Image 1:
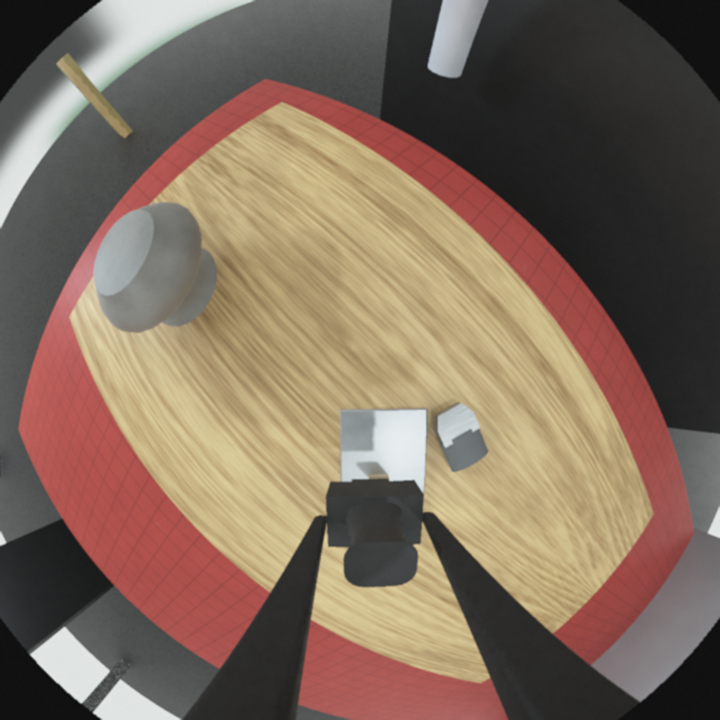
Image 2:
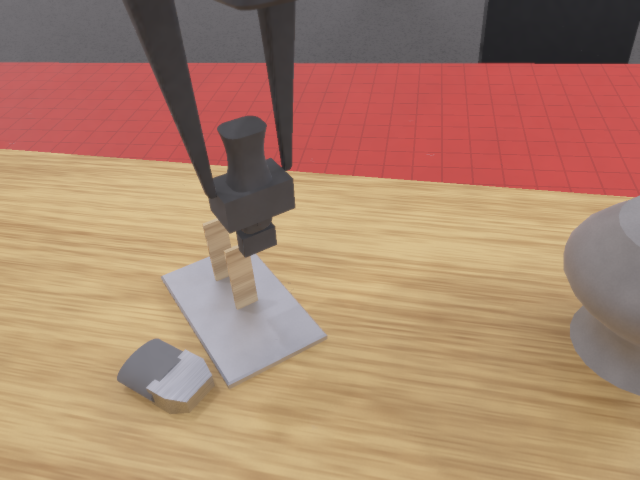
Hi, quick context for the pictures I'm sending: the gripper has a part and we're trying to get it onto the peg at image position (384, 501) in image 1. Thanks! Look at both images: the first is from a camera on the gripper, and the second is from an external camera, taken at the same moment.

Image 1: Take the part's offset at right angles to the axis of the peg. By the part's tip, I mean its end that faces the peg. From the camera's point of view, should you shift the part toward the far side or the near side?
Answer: The far side
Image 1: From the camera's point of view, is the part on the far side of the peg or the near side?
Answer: The near side
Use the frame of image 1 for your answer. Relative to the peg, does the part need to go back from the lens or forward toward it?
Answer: Back from the lens, 12 mm.
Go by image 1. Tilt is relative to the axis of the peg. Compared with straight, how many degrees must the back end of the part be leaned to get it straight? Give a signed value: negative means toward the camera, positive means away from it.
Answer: +3°
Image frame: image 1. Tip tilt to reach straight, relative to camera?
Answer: 3° toward the camera.
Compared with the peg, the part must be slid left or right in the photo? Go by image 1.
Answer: Right
